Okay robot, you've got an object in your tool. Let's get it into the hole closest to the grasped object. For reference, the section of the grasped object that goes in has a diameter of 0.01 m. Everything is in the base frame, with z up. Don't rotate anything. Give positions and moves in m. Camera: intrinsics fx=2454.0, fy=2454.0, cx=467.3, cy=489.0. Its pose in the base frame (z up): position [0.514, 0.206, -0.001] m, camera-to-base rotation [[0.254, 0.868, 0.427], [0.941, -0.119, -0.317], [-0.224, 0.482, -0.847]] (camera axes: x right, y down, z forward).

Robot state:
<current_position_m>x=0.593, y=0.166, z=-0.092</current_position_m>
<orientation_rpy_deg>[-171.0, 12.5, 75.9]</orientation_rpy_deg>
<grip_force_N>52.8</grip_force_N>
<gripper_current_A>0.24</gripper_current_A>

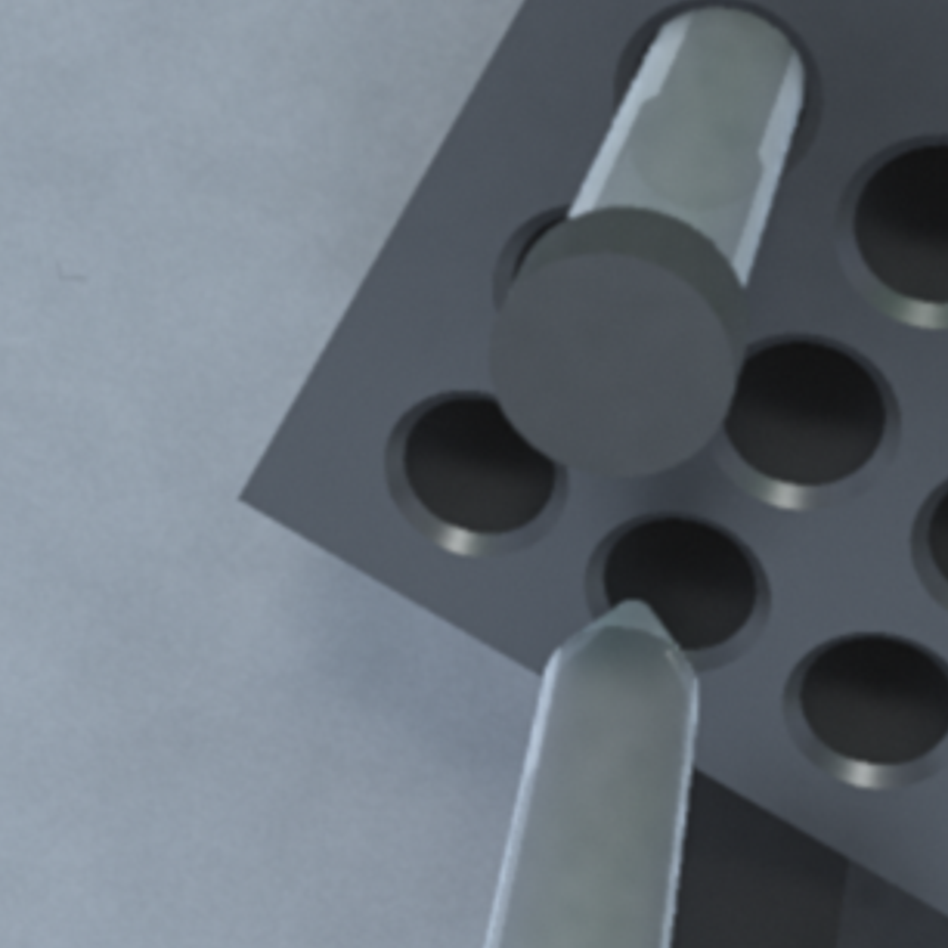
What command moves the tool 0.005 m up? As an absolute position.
x=0.593, y=0.166, z=-0.087

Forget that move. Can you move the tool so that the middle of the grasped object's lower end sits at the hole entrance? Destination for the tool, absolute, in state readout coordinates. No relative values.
x=0.594, y=0.168, z=-0.096
